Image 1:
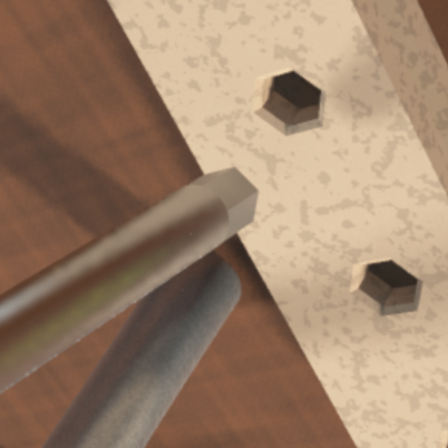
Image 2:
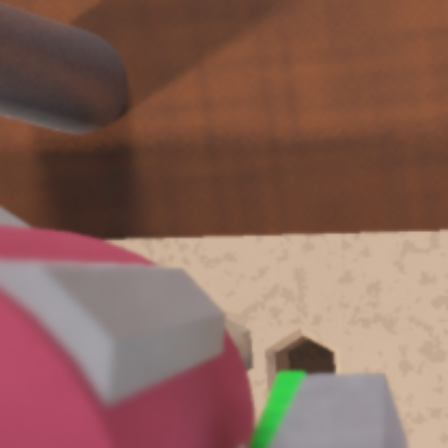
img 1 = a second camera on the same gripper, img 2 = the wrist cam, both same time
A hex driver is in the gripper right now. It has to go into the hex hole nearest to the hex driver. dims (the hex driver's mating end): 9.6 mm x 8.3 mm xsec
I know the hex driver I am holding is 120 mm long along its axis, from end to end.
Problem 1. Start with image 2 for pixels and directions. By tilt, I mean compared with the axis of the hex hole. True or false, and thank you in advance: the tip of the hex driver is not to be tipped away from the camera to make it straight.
True
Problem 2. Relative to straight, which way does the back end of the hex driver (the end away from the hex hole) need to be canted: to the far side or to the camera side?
Far side
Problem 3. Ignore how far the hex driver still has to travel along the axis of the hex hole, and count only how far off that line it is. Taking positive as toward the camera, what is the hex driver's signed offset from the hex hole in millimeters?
-3 mm
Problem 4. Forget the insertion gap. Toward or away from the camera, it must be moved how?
Toward the camera
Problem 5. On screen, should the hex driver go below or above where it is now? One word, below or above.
below
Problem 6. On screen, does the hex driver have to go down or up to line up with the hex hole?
Down
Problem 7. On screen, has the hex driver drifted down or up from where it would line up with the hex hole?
Up
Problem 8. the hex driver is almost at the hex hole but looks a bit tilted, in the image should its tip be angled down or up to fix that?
its tip should be angled down.
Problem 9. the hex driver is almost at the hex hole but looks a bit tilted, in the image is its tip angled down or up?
its tip is angled up.
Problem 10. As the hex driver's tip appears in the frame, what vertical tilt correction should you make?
Tip tilted down
